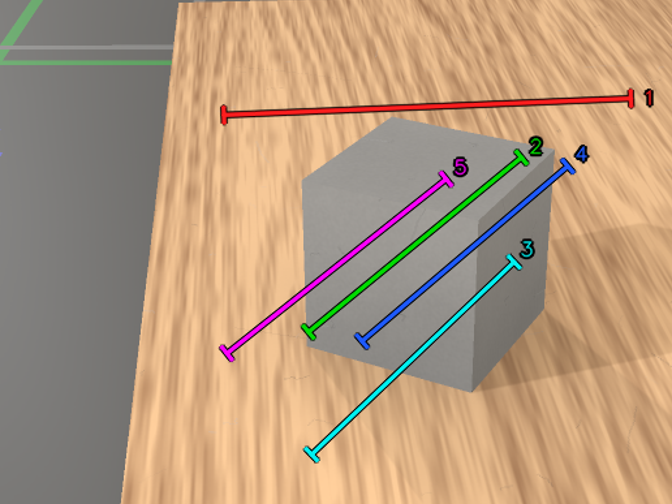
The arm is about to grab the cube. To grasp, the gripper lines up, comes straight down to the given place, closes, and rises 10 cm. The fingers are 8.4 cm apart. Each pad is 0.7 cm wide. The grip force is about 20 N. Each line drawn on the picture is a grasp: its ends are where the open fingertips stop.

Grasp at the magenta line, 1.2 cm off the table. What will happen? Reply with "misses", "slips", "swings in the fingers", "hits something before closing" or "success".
success
